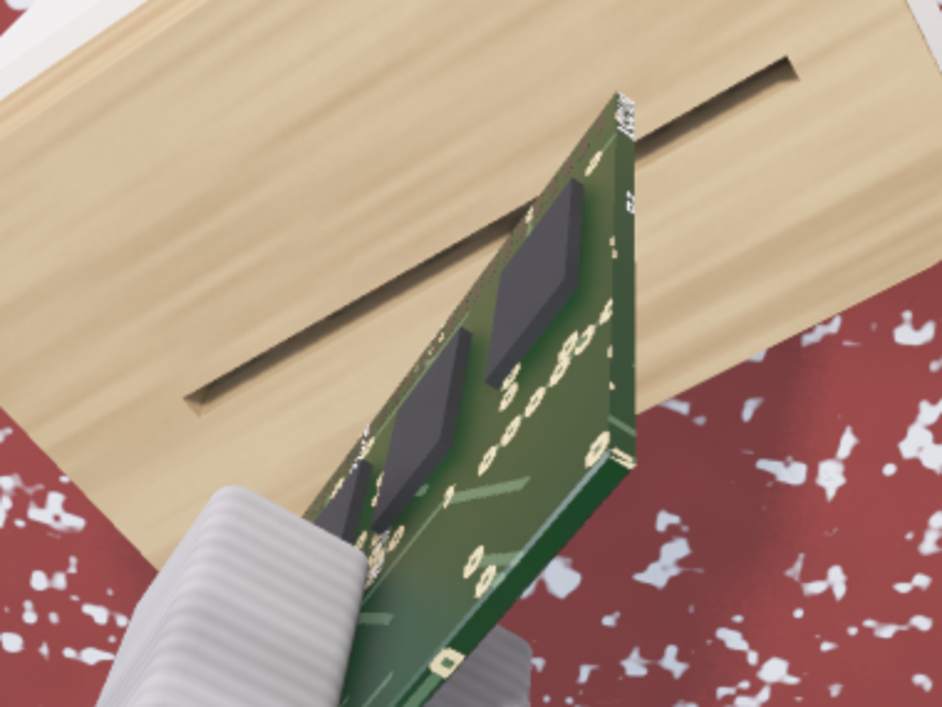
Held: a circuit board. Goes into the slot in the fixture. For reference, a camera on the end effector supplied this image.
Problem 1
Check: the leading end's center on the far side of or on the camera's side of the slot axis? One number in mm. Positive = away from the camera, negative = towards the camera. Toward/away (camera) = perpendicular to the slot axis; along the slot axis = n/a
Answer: 2.0
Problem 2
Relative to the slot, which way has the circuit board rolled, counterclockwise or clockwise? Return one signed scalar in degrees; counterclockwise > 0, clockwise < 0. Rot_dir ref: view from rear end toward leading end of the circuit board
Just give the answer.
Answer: 23
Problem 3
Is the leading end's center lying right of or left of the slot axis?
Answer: left
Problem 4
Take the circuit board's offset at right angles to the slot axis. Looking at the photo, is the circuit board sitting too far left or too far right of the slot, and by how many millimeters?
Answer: Too far left, 4.8 mm
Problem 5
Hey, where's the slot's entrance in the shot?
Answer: (469, 250)
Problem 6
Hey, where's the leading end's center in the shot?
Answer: (375, 432)
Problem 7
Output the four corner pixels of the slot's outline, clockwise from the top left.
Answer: (184, 396), (783, 56), (797, 82), (201, 416)
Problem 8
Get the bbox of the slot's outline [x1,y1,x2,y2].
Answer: [184, 56, 797, 416]
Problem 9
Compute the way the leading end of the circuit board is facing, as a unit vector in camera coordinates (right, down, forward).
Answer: [0.02, -0.58, 0.81]
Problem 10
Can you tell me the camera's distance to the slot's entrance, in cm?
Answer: 15.8 cm
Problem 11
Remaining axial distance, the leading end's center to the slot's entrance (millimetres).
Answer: 32.3 mm
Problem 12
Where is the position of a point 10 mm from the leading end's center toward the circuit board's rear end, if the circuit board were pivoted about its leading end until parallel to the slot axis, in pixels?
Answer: (358, 501)
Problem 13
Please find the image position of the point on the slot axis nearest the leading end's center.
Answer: (437, 424)
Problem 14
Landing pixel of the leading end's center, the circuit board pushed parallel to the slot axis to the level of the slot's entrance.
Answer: (418, 257)
